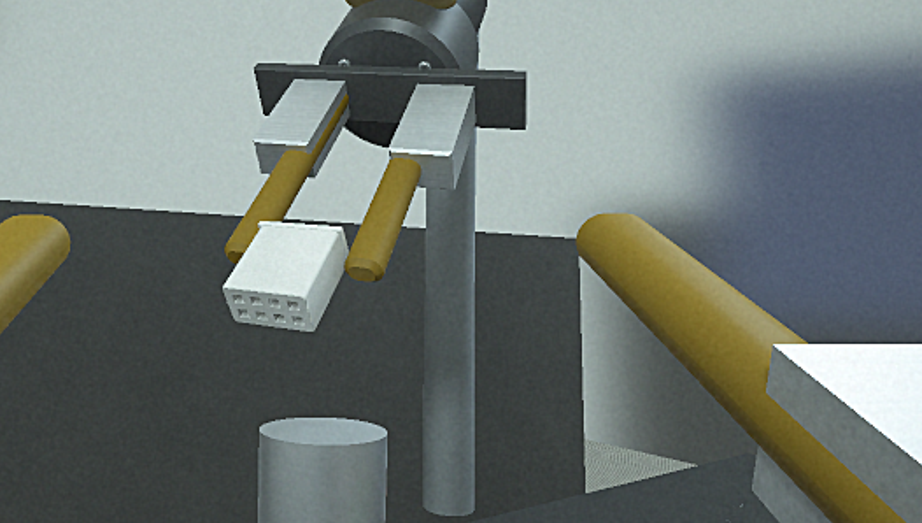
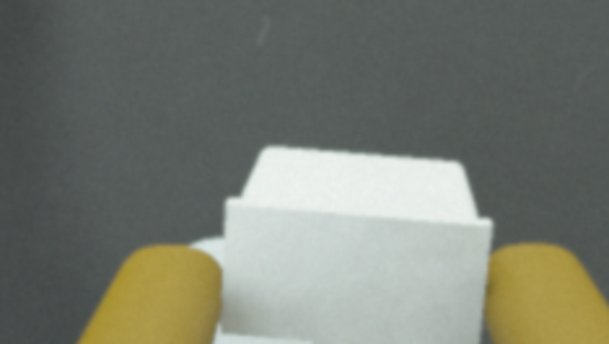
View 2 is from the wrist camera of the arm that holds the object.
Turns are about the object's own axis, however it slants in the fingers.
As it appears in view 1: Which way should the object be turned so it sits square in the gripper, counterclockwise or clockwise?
Clockwise
